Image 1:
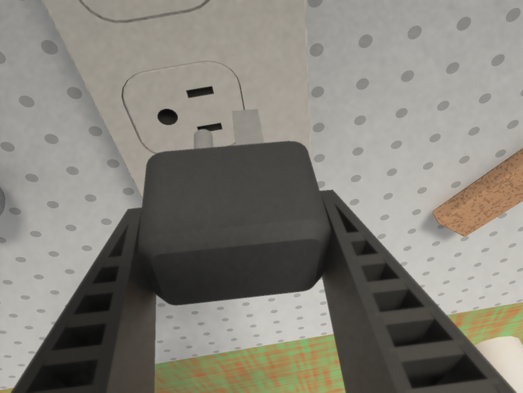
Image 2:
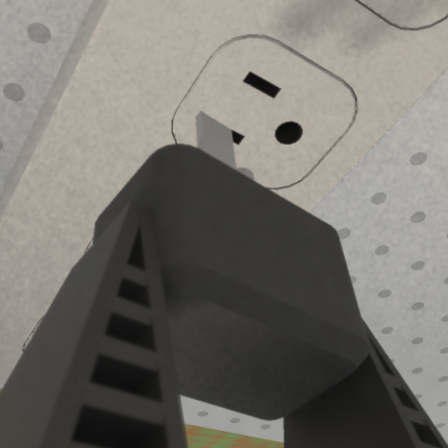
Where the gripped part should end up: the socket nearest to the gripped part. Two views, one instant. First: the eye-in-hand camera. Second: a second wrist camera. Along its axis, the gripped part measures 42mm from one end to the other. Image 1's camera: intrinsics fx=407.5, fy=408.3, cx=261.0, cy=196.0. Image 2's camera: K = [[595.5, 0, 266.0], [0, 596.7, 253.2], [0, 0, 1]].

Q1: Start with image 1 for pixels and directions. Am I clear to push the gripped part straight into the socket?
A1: No. Roll the gripped part 6° anticlockwise, as seen from its rear end. Shift the gripped part 10.1 mm to the left and 5.1 mm further from the camera. Then push it straight in.
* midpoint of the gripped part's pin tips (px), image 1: [226, 133]
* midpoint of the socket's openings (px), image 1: [187, 113]
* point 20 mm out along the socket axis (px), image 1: [187, 160]
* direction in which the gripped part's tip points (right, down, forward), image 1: [-0.12, -0.73, 0.67]
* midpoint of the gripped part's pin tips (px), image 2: [214, 161]
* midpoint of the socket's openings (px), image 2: [265, 121]
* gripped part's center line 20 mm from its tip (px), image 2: [222, 243]
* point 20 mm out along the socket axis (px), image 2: [278, 187]
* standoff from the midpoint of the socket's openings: 15.9 mm
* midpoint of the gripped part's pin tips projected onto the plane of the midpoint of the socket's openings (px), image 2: [210, 109]
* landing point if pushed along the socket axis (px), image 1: [222, 98]
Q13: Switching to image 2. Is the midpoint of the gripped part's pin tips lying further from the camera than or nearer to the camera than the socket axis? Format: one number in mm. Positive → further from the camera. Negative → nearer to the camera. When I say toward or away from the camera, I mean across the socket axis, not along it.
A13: -4.5
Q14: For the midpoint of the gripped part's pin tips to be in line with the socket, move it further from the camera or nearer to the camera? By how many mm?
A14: further, 4.5 mm
